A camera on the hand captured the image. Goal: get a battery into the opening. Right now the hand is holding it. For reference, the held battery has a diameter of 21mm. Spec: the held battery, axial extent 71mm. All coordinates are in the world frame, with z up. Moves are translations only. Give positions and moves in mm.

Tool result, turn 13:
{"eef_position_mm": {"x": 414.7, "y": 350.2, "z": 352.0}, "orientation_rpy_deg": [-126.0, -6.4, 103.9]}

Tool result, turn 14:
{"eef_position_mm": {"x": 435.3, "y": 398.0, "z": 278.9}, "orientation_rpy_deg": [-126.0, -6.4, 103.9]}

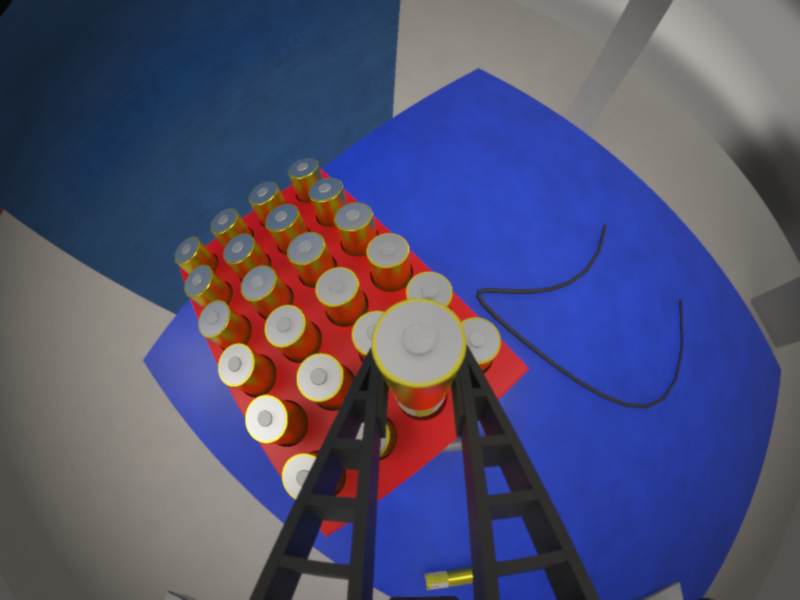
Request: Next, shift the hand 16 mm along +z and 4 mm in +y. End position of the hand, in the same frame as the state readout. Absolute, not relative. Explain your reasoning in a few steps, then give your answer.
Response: Now at {"x": 435.3, "y": 398.0, "z": 278.9}
Move by {"x": 0.0, "y": 4.0, "z": 16.0}
x: 435.3 + 0.0 = 435.3
y: 398.0 + 4.0 = 402.0
z: 278.9 + 16.0 = 294.9
So: {"x": 435.3, "y": 402.0, "z": 294.9}
